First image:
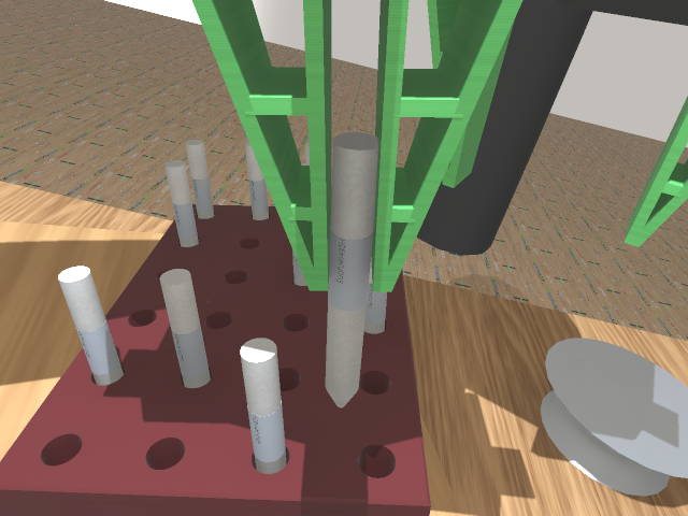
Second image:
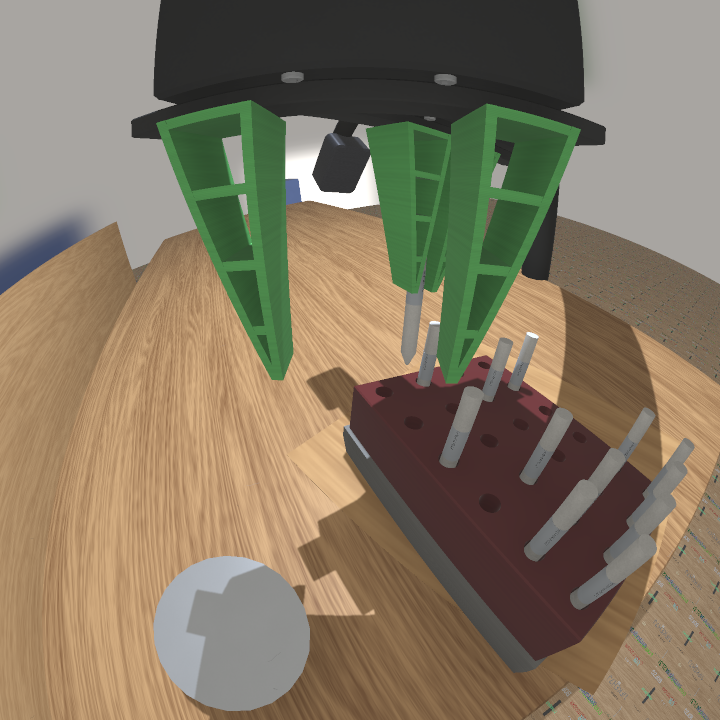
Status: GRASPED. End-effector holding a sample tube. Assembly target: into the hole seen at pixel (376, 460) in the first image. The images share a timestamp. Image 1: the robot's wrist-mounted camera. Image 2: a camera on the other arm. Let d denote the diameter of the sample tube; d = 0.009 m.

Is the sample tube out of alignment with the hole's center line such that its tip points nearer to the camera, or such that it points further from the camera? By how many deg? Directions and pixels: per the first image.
Further, 3°

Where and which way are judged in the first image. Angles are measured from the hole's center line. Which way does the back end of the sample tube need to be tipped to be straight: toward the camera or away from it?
The back end needs to be tipped away from the camera.

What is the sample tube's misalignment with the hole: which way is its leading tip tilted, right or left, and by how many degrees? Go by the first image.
Left, 2 degrees

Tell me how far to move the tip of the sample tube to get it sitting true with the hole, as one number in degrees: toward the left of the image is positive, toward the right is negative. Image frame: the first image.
-2°

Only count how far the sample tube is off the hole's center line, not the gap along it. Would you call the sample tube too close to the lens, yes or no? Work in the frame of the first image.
No

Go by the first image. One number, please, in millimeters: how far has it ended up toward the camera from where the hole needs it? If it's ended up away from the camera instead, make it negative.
-2.9 mm
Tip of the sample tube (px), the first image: (340, 404)
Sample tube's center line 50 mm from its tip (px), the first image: (350, 256)
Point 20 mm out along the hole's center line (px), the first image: (380, 414)
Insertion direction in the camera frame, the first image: [-0.01, 0.85, 0.53]
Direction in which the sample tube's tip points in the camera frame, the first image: [-0.04, 0.82, 0.58]
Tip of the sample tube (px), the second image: (406, 363)
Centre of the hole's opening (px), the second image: (384, 391)
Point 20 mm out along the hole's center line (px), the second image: (389, 364)
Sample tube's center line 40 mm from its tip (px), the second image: (414, 299)
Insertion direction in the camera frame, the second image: [-0.10, 0.85, 0.51]
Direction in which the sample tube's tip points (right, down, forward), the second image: [-0.04, 0.87, 0.49]
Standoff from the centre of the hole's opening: 19.8 mm
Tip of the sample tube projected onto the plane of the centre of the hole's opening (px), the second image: (401, 390)
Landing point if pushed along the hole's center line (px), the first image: (340, 450)

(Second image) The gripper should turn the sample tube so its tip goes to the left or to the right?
So the tip goes to the left.

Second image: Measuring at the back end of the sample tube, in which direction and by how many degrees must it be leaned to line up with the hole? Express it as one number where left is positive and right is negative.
-4°

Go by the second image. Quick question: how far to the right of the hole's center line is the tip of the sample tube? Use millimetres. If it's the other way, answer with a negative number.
10.4
